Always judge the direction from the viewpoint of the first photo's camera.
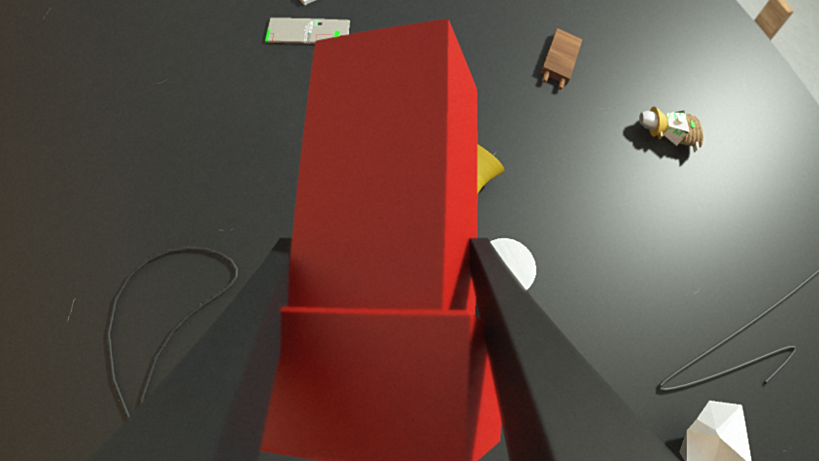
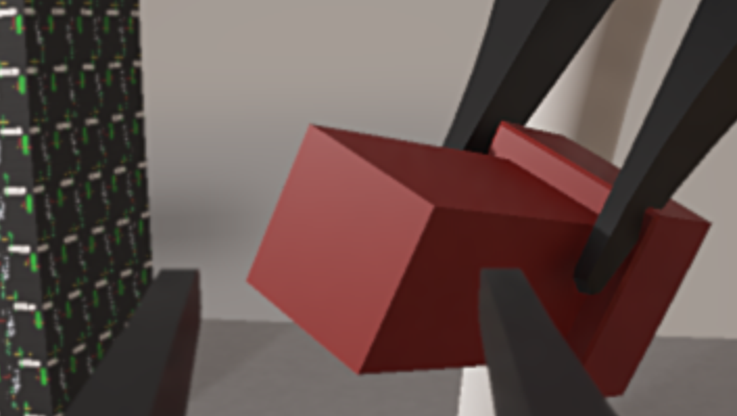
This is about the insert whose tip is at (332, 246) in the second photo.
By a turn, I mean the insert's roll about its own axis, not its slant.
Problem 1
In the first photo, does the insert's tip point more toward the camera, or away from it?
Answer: away
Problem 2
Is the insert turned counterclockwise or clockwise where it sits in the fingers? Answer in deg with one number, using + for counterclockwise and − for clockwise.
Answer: 20
